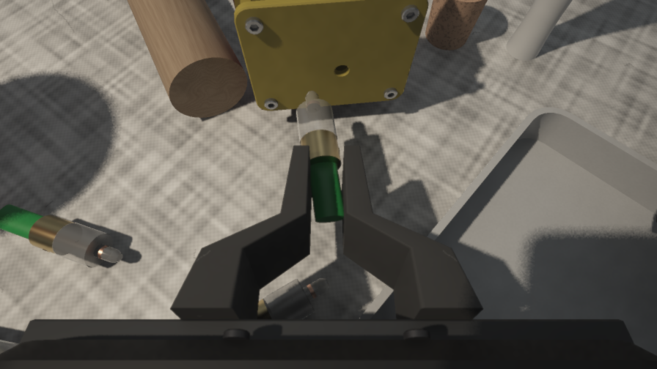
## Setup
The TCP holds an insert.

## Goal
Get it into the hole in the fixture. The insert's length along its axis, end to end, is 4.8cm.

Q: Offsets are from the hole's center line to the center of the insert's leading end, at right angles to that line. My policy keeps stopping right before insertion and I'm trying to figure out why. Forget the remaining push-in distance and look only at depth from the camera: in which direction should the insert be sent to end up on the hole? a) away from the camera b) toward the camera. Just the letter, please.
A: b
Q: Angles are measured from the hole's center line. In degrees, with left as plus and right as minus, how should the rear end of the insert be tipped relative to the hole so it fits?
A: +2°
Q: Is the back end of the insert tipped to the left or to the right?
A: right
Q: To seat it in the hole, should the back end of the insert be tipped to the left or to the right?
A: left
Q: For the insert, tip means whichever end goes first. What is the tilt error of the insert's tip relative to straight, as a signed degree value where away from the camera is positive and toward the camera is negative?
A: +3°
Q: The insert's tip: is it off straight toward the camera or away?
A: Away, by 3°.
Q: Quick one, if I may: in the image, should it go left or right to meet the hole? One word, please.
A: right
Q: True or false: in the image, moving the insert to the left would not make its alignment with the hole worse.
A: False
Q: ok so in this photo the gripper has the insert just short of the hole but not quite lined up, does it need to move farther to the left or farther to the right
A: farther to the right
